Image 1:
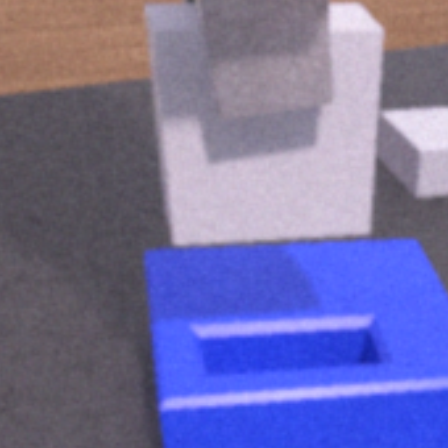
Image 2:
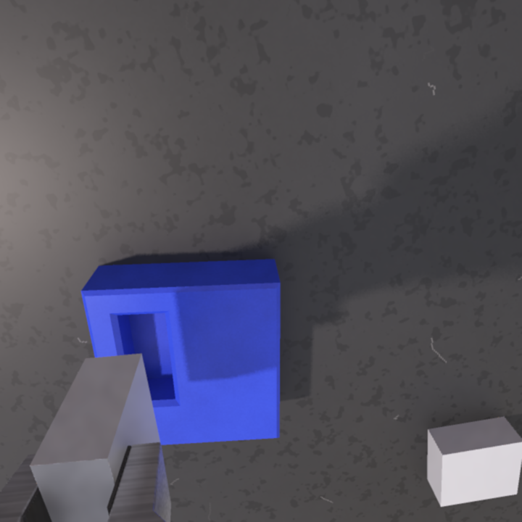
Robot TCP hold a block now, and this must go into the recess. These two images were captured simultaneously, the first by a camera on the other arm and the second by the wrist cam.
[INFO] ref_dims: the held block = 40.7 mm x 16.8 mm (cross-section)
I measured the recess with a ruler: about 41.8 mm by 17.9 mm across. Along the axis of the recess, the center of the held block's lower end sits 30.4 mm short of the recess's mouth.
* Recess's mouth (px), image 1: [291, 344]
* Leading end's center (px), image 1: [266, 221]
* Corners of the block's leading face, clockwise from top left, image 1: [165, 209], [349, 200], [369, 234], [174, 245]
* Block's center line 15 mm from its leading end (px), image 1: [265, 148]
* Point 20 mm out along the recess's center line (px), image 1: [291, 265]
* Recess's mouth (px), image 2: [146, 362]
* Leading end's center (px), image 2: [126, 407]
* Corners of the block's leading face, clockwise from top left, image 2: [85, 358], [141, 353], [162, 451], [112, 455]
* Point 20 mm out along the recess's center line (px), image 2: [136, 398]
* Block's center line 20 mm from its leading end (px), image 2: [109, 459]
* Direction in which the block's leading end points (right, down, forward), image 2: [-0.06, -0.40, 0.91]
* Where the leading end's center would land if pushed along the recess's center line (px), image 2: [144, 351]
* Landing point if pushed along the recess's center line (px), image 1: [268, 346]

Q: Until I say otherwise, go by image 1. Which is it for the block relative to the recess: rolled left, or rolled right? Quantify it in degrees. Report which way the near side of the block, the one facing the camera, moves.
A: 3° right

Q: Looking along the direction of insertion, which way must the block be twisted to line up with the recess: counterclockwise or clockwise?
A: clockwise

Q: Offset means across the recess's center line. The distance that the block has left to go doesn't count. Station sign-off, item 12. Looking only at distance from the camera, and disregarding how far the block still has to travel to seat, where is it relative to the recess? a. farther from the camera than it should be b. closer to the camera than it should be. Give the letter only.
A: b

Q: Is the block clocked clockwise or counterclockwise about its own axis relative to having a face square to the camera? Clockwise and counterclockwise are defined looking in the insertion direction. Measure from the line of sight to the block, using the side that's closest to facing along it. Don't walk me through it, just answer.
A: Counterclockwise
